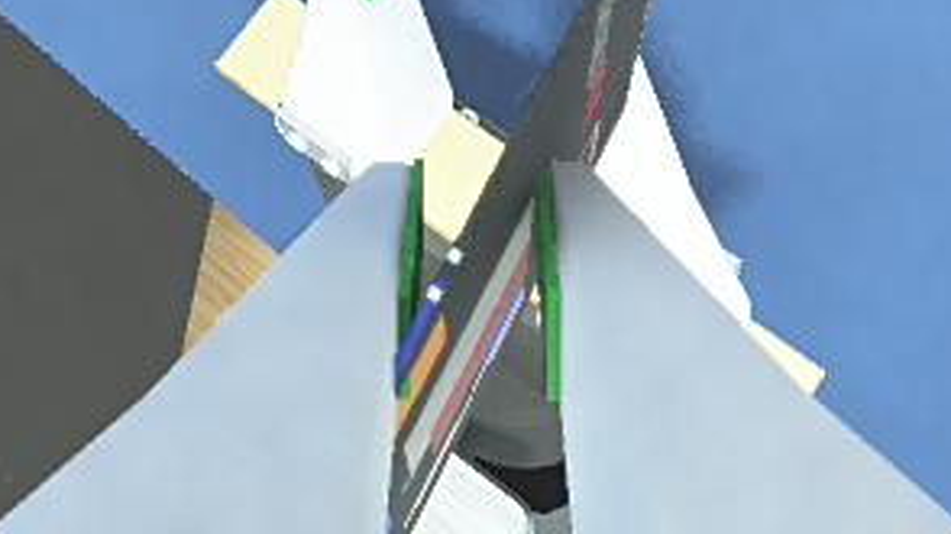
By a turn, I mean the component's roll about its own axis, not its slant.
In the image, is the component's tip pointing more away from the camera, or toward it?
Away

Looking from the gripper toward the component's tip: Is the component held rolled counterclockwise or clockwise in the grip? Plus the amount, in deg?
Clockwise, 28°

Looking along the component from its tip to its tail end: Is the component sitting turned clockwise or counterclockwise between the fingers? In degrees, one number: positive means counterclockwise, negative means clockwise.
28

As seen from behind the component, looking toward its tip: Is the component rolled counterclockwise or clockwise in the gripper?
Clockwise

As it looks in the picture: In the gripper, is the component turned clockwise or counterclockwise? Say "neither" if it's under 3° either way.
Clockwise
